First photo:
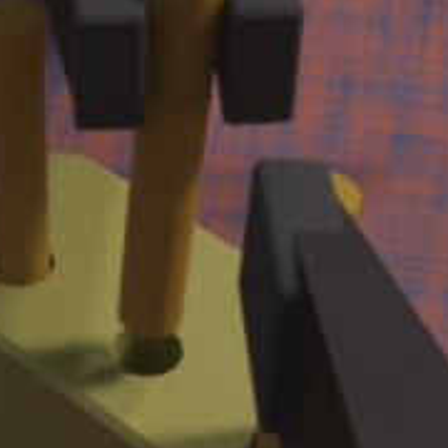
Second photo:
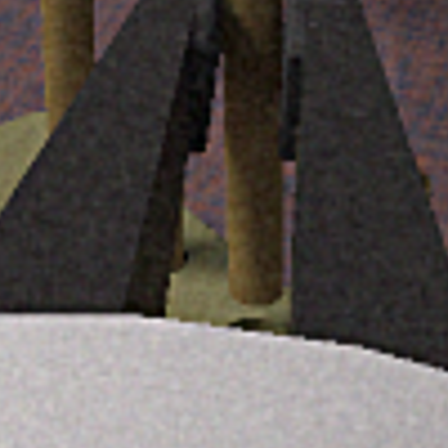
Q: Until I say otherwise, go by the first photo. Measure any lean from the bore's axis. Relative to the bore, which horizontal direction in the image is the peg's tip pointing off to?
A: Left
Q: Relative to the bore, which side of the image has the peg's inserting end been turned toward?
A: Left
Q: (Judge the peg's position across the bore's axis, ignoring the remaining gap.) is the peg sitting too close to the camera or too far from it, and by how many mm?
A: too close to the camera, 1.2 mm
